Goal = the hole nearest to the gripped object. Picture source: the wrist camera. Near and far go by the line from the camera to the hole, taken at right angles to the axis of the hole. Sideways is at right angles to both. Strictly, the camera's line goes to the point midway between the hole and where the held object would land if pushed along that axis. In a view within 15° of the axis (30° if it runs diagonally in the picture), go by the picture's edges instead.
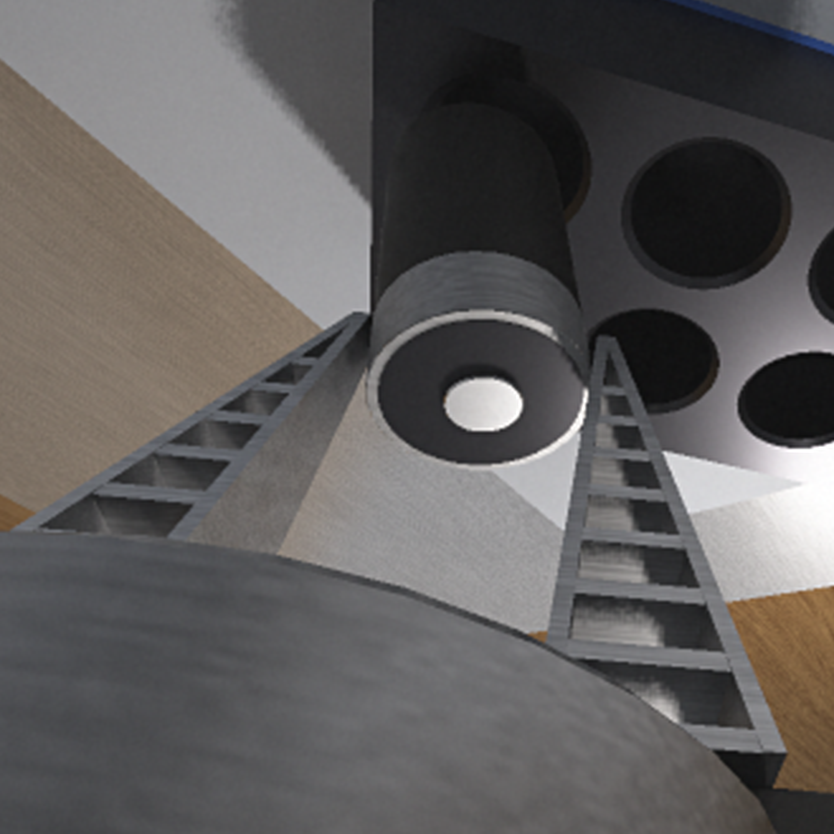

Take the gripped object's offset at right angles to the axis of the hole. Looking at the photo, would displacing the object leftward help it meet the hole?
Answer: No

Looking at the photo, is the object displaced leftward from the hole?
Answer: Yes

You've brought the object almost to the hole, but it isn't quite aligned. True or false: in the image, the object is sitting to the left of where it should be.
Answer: True

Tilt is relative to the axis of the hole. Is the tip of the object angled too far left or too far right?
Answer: Too far left
